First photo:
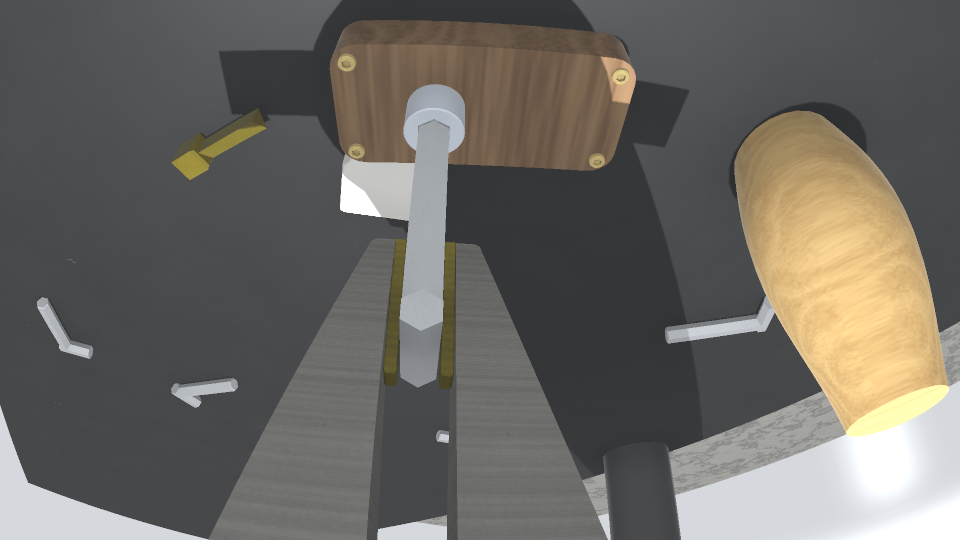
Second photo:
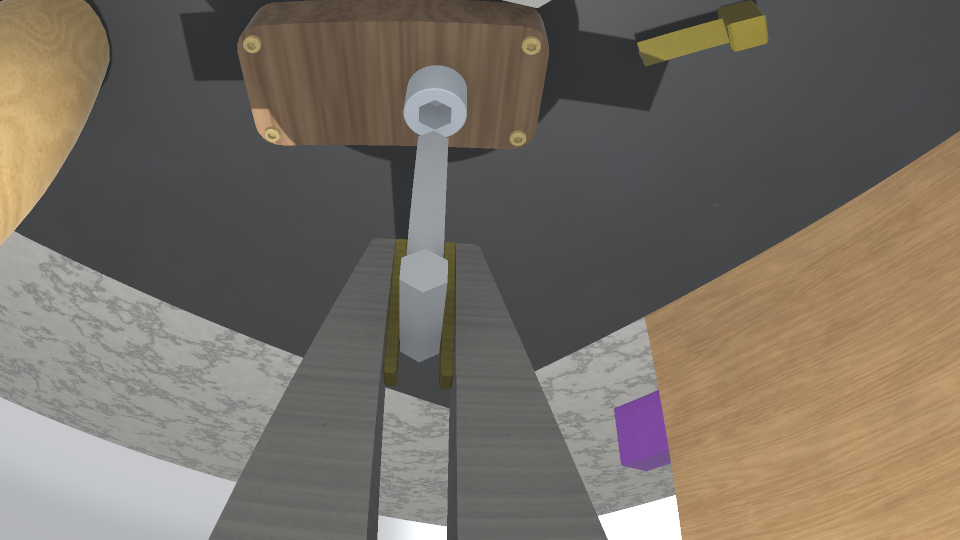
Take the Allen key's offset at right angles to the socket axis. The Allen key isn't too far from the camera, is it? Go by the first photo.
No, it isn't.
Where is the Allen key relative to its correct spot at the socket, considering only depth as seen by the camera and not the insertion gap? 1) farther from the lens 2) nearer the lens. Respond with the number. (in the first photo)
2
